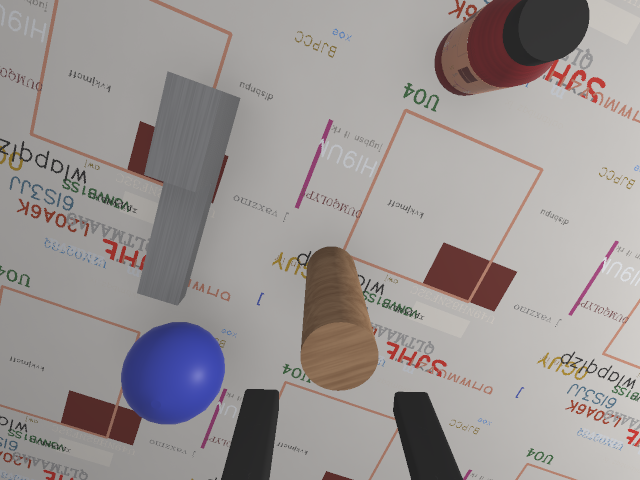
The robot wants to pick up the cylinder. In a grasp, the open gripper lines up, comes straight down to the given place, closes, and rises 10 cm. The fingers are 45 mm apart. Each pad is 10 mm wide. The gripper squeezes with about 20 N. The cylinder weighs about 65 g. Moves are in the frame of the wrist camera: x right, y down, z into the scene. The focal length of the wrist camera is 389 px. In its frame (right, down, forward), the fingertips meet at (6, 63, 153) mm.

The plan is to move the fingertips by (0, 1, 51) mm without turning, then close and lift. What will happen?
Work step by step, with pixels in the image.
Open fingertips: (289, 362) and (375, 364)
Their height above the table: 87 mm
Way in: clear.
The fingers overlap it by 25 mm from their tips.
They meet a corner or a slope.
That's too steep for friction to hold.
Answer: It slips out as the fingers close.
